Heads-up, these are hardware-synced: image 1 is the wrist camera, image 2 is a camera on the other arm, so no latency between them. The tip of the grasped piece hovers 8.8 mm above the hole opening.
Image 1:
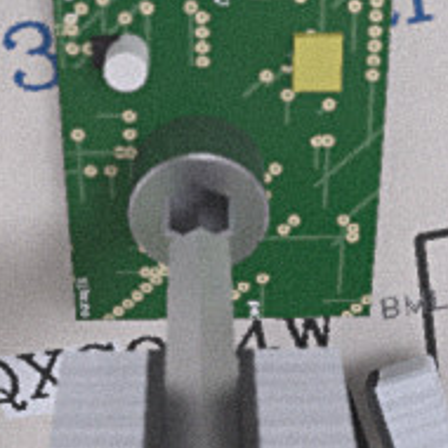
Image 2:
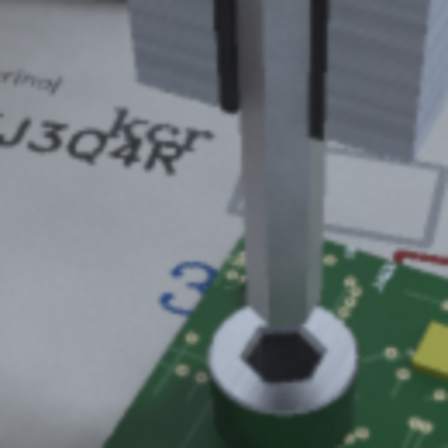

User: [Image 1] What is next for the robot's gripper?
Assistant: It's lined up and straight, so push it straight in.
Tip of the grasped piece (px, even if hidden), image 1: (199, 254)
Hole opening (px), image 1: (198, 217)
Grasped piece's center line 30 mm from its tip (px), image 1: (201, 410)
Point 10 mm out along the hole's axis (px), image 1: (199, 259)
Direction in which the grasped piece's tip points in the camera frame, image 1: [0.00, -0.47, 0.88]
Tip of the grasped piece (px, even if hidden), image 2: (284, 304)
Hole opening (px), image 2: (283, 353)
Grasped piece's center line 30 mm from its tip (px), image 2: (283, 89)
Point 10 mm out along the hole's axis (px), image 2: (283, 297)
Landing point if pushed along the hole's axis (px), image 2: (284, 353)
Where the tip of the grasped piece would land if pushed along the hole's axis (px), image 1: (199, 217)
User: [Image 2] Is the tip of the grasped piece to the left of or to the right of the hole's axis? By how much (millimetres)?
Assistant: 0.0 mm
